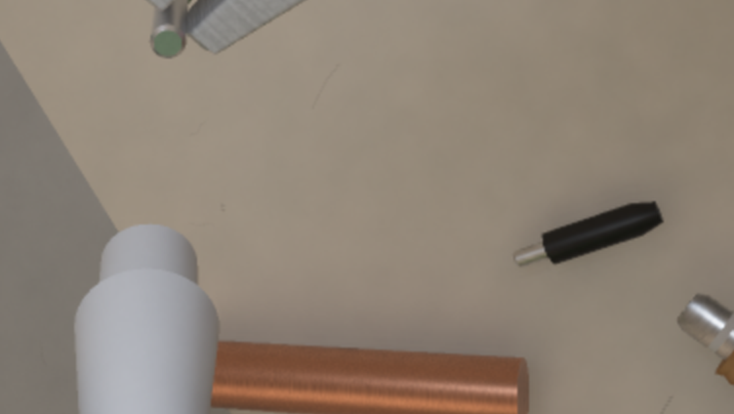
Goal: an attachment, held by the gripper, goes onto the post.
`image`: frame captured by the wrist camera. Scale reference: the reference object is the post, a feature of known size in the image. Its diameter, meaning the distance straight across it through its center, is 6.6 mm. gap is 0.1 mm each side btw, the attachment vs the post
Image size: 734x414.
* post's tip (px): (167, 43)
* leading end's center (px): (149, 263)
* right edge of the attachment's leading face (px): (197, 266)
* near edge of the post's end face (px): (168, 30)
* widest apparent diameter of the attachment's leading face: 96 px
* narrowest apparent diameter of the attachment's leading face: 79 px
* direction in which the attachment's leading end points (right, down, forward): [-0.03, -0.46, 0.89]
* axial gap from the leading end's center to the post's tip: 70.1 mm
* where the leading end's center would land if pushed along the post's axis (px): (167, 50)
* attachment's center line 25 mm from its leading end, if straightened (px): (138, 384)
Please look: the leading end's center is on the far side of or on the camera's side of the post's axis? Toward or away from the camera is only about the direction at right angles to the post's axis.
far side
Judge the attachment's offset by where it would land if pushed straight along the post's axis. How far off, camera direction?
1.5 mm too far from the camera.
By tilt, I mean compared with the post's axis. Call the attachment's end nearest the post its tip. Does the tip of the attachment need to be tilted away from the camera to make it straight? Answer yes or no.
yes
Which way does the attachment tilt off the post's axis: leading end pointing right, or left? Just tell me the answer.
left
